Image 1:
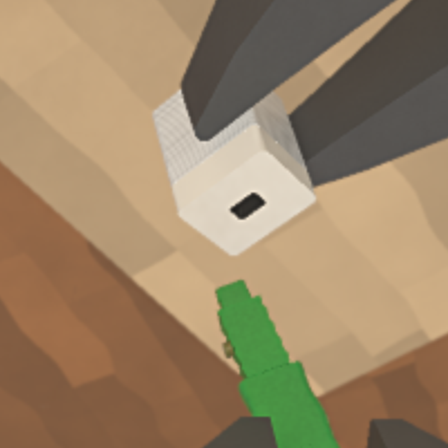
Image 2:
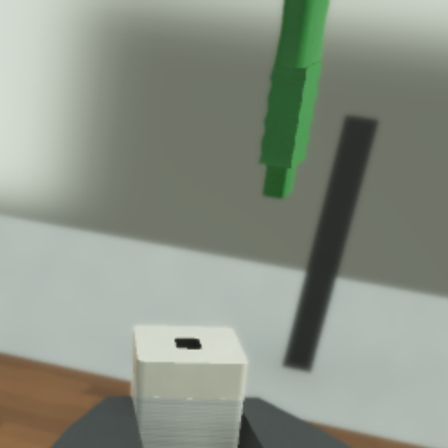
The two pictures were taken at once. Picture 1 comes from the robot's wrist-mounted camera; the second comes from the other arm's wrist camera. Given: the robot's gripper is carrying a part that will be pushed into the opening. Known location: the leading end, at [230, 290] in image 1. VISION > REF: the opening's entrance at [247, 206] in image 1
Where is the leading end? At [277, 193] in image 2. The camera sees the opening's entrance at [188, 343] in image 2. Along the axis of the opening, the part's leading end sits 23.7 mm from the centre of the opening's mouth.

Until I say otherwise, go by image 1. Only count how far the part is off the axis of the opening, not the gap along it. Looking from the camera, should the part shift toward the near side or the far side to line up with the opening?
Far side

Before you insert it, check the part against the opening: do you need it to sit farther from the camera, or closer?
Farther
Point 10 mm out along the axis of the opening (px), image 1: [261, 250]
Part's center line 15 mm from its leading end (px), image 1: [263, 362]

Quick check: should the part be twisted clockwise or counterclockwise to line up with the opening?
counterclockwise

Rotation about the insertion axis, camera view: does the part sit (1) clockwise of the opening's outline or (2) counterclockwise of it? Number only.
1
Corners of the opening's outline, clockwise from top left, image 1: [228, 209], [253, 191], [267, 202], [242, 220]
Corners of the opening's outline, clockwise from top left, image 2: [174, 337], [198, 338], [202, 349], [177, 348]

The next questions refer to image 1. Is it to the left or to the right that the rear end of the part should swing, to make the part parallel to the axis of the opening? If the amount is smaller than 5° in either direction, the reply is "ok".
Left

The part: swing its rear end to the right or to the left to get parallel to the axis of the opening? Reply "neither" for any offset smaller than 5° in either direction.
Left
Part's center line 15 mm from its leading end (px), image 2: [293, 87]
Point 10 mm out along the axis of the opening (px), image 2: [193, 283]
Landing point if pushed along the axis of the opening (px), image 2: [258, 341]

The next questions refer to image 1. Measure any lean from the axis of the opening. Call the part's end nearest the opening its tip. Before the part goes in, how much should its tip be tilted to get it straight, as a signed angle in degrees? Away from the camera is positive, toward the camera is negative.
-3°

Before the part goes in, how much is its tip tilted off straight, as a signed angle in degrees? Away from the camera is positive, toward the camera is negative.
+3°
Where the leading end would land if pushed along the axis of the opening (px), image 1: [198, 178]

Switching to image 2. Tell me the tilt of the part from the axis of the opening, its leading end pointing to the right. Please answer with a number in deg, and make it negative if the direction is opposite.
-1

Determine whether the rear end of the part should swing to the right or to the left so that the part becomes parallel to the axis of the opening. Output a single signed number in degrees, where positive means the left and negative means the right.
1
